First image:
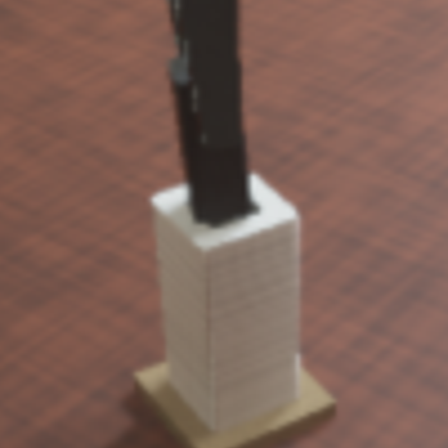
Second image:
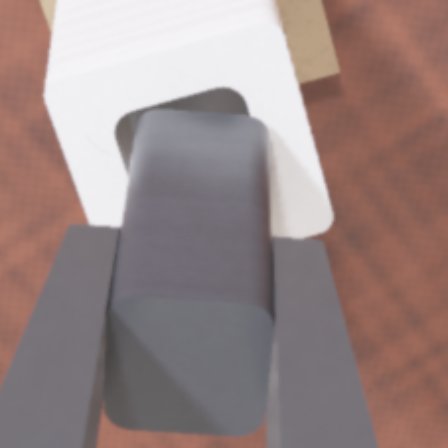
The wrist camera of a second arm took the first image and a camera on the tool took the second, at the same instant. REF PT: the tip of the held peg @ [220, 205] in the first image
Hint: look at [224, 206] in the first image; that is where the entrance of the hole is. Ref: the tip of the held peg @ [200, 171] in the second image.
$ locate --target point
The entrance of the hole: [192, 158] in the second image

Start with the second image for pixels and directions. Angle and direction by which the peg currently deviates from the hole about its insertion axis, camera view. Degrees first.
19° clockwise
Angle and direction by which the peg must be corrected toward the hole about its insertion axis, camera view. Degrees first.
19° counterclockwise
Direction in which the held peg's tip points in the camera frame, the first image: [0.06, 0.84, 0.54]
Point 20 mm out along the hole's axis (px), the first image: [219, 116]
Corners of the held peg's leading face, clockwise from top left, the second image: [136, 107], [272, 116], [261, 232], [131, 224]
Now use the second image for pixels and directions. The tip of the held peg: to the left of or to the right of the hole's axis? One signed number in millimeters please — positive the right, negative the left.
0.6
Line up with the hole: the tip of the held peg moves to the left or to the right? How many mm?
0.6 mm left
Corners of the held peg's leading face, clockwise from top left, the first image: [185, 196], [244, 186], [256, 214], [195, 225]
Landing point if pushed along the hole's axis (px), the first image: [220, 209]
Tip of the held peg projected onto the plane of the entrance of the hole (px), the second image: [200, 167]
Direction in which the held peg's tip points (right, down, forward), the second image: [0.00, -0.48, 0.87]
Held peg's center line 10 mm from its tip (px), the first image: [214, 159]
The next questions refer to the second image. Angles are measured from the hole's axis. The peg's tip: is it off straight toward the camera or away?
Toward, by 2°.
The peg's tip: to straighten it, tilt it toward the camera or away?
Away, by 2°.
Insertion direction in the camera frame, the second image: [-0.08, -0.44, 0.89]
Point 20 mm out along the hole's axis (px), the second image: [202, 270]
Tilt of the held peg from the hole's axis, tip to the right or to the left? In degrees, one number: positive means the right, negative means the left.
4
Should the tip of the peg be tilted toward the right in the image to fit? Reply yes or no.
no
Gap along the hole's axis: 0.8 mm
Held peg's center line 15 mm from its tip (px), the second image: [194, 261]
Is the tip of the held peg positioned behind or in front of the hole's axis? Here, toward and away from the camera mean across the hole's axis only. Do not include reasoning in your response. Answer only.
Behind
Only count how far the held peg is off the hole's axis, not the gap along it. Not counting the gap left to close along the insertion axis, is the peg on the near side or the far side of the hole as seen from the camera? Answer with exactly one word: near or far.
far
